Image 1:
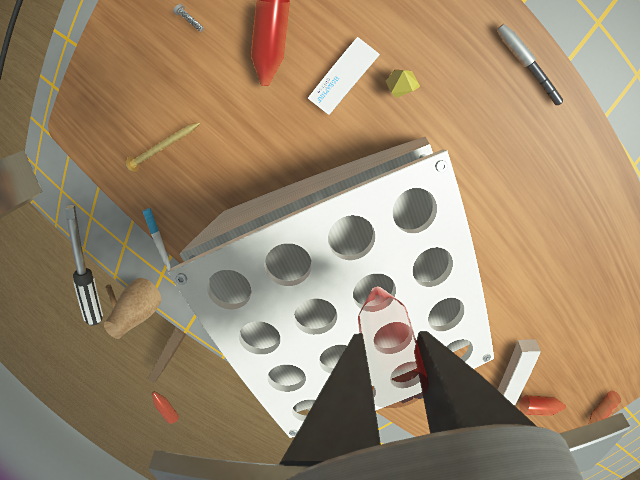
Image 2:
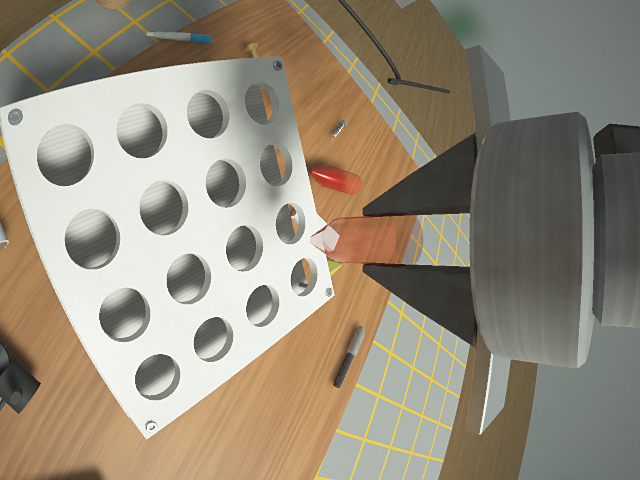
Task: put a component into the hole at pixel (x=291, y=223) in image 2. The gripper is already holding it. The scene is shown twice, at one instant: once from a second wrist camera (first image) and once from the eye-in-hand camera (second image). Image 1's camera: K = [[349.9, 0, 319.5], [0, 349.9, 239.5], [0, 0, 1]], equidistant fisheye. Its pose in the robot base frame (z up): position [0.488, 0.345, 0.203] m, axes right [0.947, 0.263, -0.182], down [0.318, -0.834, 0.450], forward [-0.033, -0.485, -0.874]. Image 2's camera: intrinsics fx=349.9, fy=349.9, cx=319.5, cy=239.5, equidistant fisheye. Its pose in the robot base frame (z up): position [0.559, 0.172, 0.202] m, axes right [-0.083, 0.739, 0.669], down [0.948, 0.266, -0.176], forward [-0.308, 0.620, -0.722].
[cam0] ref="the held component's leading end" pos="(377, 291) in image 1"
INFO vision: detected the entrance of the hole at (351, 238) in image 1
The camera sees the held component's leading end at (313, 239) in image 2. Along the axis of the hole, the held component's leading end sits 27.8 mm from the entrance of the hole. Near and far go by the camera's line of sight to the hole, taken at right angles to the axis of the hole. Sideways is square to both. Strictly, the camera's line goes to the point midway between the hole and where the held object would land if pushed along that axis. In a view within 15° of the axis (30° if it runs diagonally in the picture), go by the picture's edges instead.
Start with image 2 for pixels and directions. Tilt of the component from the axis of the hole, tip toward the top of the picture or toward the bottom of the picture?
Down
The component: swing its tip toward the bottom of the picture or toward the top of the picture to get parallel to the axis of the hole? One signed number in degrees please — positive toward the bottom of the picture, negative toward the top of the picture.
-4
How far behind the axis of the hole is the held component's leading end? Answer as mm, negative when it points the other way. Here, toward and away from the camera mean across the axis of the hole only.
-12
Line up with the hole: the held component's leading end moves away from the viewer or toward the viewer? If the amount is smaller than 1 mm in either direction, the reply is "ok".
Away
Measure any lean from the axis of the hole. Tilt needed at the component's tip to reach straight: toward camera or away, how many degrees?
Toward, 6°
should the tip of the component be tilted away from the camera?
no
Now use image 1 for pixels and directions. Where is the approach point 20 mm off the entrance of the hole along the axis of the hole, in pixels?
(359, 255)
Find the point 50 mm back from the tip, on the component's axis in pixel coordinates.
(397, 388)
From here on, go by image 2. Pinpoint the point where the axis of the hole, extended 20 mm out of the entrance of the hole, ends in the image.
(319, 225)
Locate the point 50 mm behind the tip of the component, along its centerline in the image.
(408, 239)
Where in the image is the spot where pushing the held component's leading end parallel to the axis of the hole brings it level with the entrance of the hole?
(272, 235)
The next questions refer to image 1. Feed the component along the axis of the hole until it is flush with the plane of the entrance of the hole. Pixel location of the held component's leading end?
(364, 262)
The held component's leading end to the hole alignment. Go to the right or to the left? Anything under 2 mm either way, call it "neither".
neither
